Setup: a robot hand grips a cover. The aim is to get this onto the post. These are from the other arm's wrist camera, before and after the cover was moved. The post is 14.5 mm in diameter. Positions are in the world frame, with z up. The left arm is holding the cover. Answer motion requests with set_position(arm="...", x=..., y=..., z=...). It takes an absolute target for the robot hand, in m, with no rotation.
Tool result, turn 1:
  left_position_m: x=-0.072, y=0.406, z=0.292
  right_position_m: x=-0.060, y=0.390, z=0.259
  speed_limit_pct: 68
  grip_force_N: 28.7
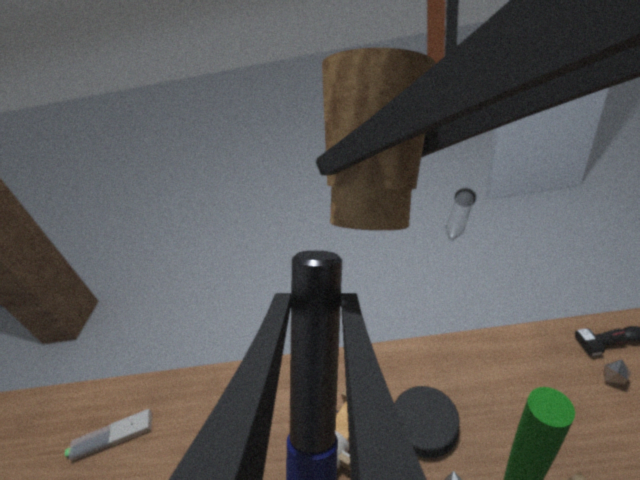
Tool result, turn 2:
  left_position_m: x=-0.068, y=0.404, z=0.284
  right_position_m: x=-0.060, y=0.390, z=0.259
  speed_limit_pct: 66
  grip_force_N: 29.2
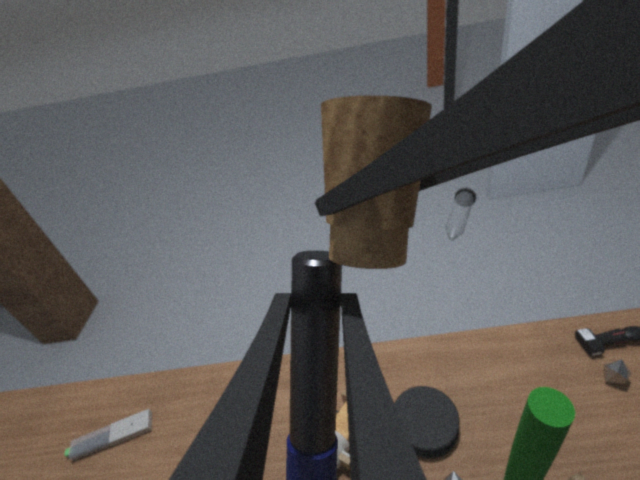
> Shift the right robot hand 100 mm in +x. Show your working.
Now at x=-0.060, y=0.390, z=0.259
Move by x=0.100, y=0.000, z=0.000
x: -0.060 + 0.100 = 0.040
y: 0.390 + 0.000 = 0.390
z: 0.259 + 0.000 = 0.259
Final answer: set_position(arm="right", x=0.040, y=0.390, z=0.259)
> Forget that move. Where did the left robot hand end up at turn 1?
x=-0.072, y=0.406, z=0.292
